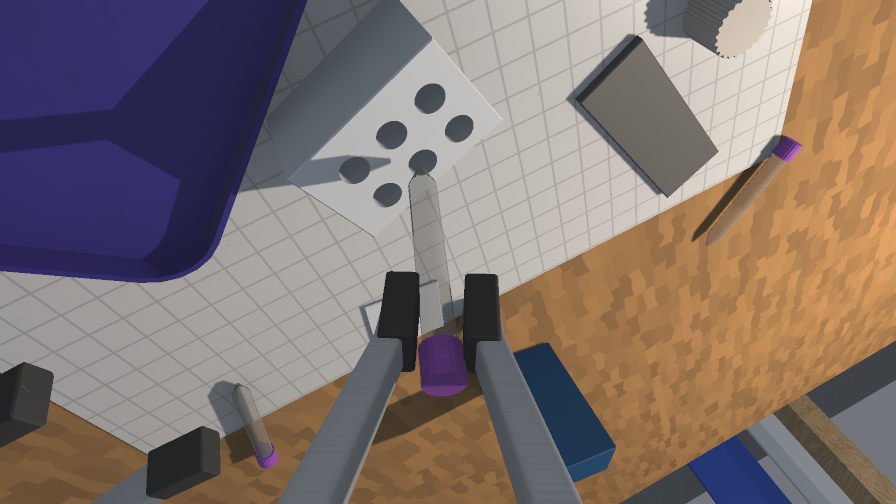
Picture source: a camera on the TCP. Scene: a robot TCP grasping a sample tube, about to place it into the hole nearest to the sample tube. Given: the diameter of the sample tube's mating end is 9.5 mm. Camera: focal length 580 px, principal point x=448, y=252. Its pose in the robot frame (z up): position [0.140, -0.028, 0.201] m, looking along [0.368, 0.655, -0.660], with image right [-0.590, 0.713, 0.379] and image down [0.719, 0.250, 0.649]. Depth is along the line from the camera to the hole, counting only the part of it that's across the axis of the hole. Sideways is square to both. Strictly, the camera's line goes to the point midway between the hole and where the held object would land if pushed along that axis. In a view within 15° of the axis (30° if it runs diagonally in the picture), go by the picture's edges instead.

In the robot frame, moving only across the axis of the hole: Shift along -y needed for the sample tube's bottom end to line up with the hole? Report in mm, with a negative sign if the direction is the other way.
-4.1

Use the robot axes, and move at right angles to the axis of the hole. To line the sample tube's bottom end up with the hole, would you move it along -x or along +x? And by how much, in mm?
-x, 0.1 mm

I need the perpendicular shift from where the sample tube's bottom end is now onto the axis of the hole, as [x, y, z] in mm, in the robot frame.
[-0.1, 4.1, 0.0]

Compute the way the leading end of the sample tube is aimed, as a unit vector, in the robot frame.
[-0.24, 0.17, -0.96]

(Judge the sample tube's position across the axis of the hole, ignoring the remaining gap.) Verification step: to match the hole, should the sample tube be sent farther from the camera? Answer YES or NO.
YES

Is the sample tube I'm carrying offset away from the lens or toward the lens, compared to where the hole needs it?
It's offset toward the lens.

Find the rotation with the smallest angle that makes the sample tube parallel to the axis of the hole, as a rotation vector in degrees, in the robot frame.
[-10, -14, 0]

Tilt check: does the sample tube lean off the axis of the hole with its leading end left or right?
Right

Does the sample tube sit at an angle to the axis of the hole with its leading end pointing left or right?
Right

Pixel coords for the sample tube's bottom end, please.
x=420, y=169

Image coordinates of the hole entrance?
x=422, y=162

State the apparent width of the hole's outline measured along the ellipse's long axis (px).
31 px

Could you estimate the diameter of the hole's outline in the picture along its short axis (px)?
24 px

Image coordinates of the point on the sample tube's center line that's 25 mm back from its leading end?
x=426, y=221

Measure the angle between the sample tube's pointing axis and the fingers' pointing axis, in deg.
10.1°

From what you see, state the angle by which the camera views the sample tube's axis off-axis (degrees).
40.8°

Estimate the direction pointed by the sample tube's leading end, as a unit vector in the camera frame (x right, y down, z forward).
[-0.10, -0.75, 0.65]

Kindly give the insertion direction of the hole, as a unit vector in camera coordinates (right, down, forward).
[-0.38, -0.65, 0.66]

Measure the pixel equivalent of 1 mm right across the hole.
2.8

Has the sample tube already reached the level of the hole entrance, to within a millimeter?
No

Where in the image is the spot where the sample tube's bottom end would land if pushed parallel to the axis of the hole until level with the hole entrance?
x=413, y=158
